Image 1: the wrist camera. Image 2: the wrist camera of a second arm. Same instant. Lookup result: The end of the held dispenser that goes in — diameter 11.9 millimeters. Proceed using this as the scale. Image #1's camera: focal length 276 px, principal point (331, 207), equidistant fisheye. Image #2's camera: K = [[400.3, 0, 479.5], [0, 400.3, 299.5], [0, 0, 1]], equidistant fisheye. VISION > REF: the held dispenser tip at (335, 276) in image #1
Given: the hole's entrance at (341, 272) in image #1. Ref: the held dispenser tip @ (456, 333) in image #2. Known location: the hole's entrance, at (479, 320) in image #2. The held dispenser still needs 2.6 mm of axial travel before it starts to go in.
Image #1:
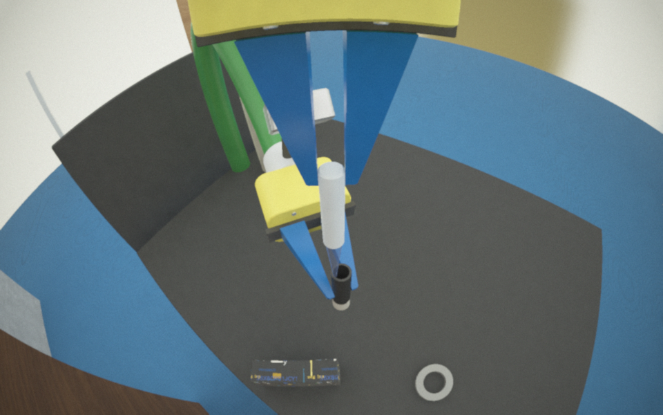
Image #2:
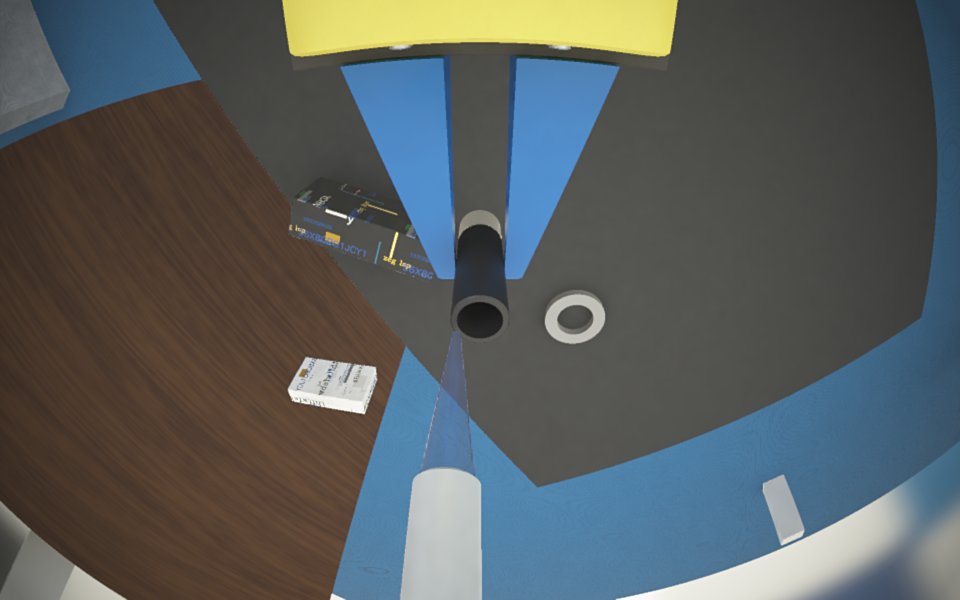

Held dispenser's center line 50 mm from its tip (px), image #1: (333, 239)
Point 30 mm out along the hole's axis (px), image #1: (341, 252)
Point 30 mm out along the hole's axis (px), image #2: (479, 398)
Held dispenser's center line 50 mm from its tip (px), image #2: (446, 487)
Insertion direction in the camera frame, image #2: [0.00, -0.57, 0.82]
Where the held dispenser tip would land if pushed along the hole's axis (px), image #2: (457, 328)
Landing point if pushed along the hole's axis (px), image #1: (335, 277)
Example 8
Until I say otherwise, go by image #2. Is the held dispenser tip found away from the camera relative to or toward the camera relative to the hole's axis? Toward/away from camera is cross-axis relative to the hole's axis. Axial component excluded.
Away
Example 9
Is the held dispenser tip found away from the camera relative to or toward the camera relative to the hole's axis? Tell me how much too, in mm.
Away, 3.0 mm
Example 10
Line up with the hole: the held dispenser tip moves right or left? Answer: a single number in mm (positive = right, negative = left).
6.6
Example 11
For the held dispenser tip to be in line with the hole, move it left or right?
Right
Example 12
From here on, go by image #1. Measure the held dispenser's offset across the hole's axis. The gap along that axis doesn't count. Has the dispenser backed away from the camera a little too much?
No
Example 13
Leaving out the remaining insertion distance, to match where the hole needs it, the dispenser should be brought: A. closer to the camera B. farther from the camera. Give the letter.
B
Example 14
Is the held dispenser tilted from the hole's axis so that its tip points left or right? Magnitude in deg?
0 degrees
